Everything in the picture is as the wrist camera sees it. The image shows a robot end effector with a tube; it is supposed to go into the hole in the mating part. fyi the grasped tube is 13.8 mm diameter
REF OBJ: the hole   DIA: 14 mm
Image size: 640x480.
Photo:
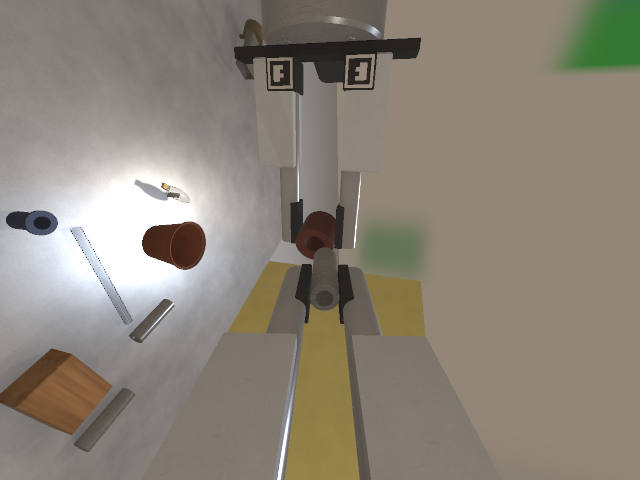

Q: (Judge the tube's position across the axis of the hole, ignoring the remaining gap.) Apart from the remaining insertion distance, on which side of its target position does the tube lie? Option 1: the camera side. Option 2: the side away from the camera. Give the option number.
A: 1
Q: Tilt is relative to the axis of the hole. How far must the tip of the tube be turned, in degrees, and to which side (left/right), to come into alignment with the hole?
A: 6 degrees, right
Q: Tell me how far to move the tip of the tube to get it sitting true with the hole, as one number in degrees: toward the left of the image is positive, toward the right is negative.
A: -6°
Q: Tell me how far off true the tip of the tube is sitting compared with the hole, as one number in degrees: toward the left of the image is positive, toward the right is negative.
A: 6°
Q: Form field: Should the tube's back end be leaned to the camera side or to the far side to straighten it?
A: The back end should be leaned 20° to the far side.
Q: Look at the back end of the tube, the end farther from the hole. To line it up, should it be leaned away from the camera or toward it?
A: Away
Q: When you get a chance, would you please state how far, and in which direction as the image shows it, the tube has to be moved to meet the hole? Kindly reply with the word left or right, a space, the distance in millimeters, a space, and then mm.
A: left 9.7 mm
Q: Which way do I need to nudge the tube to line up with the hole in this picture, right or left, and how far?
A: Left, 9.7 mm
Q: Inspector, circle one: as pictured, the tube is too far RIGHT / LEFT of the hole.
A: Right
